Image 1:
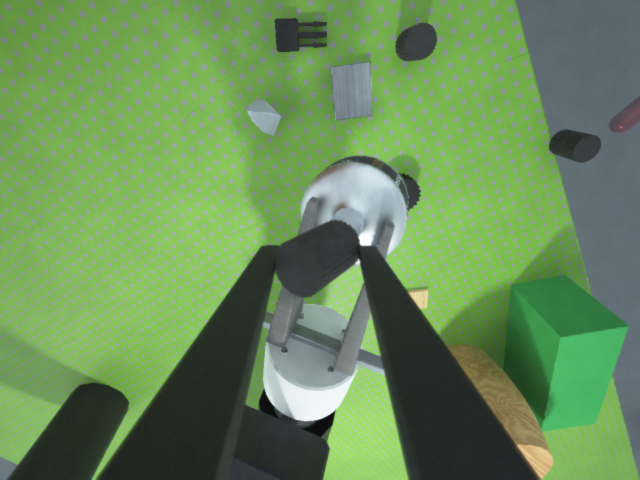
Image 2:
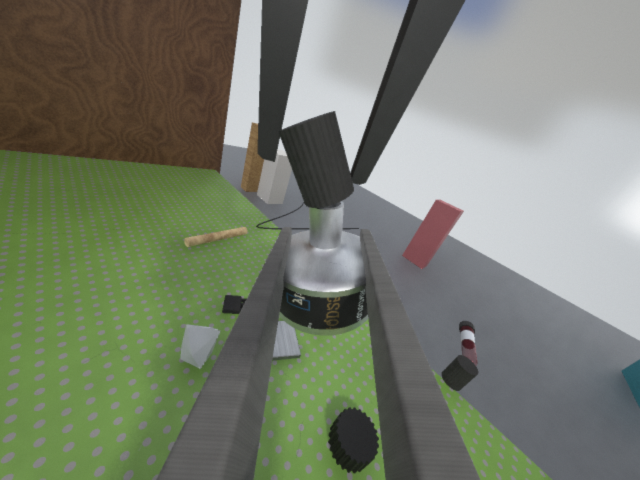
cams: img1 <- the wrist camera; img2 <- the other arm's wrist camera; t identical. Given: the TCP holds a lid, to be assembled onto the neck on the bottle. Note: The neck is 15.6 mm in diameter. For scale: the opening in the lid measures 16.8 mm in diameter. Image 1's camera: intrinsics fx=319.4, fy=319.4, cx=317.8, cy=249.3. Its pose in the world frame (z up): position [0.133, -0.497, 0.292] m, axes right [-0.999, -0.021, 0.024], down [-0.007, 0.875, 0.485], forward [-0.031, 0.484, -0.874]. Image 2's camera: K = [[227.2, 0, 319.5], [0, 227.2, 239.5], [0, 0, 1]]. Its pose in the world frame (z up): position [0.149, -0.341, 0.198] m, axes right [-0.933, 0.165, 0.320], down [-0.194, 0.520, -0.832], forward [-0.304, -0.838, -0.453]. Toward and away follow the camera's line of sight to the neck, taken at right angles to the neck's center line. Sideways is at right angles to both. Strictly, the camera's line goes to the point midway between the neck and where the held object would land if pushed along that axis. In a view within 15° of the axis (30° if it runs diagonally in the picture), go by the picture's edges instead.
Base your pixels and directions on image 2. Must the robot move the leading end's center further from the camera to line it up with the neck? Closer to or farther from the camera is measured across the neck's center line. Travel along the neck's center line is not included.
yes
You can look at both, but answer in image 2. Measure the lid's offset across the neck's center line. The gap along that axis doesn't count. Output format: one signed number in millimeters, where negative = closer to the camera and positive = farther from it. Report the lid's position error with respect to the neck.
-1.3
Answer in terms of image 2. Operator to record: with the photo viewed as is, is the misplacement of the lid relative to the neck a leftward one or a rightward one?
Rightward
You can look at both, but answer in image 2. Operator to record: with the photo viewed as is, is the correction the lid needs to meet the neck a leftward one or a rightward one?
Leftward
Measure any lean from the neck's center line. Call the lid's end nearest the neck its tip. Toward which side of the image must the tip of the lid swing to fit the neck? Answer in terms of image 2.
Left
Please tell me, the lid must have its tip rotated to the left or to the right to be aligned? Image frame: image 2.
To the left.
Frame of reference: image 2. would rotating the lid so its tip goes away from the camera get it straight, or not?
no
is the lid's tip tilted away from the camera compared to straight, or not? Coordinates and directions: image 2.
yes
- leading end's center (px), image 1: (339, 244)
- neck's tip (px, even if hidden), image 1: (339, 237)
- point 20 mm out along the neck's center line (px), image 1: (327, 257)
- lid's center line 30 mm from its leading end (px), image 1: (296, 270)
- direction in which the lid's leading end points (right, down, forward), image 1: [0.57, -0.33, 0.76]
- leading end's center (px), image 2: (329, 195)
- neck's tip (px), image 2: (326, 202)
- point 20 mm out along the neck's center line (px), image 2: (327, 155)
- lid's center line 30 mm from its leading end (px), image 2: (306, 121)
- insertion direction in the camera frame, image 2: [-0.01, 0.88, 0.48]
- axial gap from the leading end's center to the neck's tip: 3.6 mm
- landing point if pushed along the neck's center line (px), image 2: (328, 203)
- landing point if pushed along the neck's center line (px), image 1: (340, 240)
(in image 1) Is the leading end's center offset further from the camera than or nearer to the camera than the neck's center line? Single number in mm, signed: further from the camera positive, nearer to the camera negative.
1.0
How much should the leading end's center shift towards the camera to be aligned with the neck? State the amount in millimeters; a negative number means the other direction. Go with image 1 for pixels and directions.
1.0
